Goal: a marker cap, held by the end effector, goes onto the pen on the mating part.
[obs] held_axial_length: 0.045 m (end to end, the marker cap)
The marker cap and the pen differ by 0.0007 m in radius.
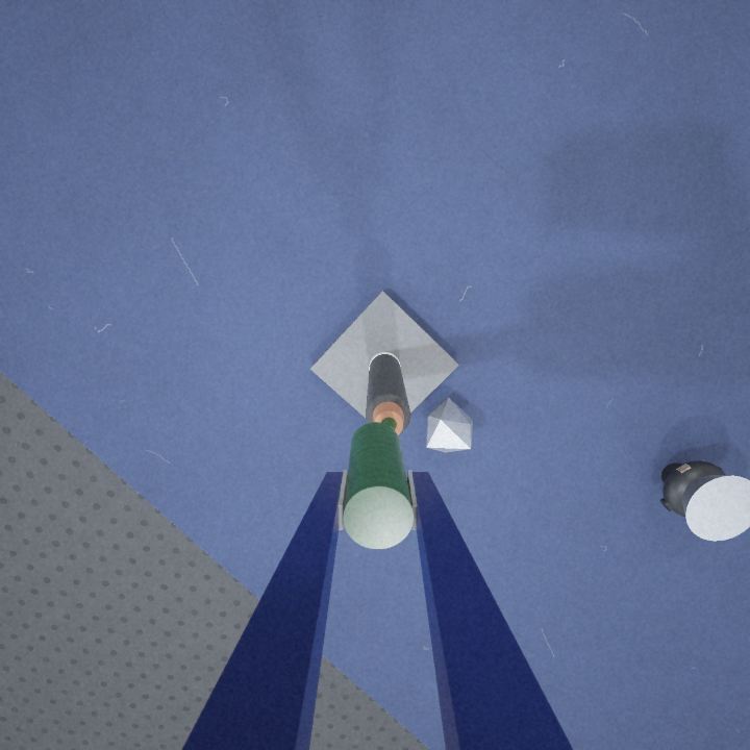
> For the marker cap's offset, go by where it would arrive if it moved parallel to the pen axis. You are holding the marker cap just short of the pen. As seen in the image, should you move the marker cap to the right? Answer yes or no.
Yes

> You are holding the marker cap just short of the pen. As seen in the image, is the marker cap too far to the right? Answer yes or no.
No
